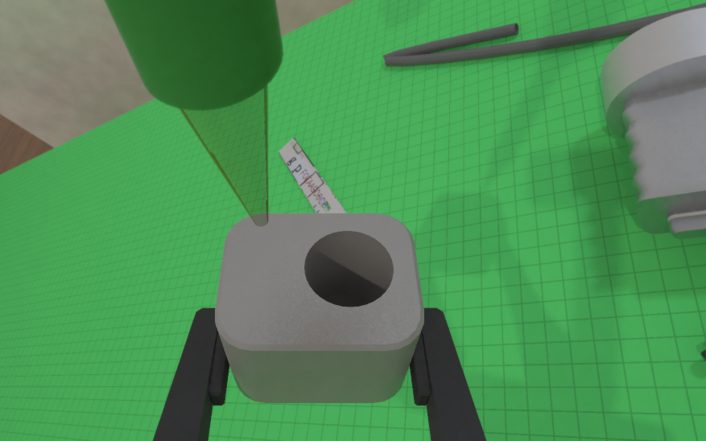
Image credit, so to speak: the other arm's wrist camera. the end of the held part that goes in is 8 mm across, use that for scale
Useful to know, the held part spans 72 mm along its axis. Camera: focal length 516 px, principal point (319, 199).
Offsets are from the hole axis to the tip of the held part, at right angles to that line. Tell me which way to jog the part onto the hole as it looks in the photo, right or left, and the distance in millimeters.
Right, 11.5 millimeters
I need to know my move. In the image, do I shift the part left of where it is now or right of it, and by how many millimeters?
Right of it, 11.5 mm
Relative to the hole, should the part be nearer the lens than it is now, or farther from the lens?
Farther
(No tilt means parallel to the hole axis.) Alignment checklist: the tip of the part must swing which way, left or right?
left
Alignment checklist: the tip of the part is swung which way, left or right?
right
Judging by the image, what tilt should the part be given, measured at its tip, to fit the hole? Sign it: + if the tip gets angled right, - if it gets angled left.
-4°
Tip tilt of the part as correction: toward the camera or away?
As correction, the tip should be tilted 6° toward the camera.
